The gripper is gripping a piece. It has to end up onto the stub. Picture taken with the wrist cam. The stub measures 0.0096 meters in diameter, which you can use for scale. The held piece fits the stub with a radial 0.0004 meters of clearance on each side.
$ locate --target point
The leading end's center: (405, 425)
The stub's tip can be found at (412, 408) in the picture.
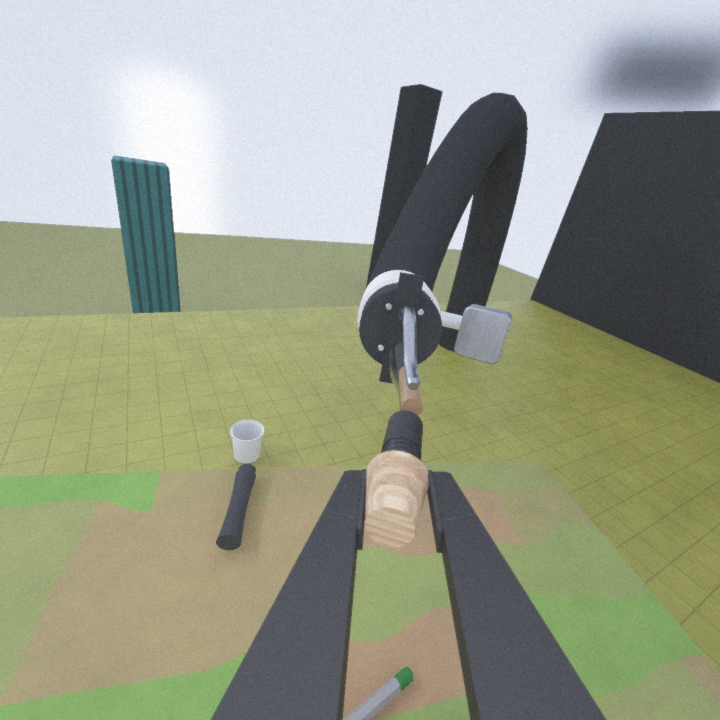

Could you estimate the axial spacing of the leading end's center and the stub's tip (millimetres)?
7 mm

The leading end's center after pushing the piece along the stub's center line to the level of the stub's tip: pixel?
(404, 417)

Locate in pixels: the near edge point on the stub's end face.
(410, 398)

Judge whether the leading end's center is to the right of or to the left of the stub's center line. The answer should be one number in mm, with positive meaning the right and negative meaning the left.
-4

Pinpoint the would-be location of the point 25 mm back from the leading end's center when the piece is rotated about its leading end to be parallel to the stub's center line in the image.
(408, 460)

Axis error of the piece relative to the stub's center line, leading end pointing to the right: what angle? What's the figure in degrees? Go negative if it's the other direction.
7

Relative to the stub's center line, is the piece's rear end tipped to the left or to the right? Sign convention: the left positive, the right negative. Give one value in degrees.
7

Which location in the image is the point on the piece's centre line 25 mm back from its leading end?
(400, 459)

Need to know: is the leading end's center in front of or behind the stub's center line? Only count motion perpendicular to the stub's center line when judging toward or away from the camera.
behind

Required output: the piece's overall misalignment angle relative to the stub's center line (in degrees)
7 degrees
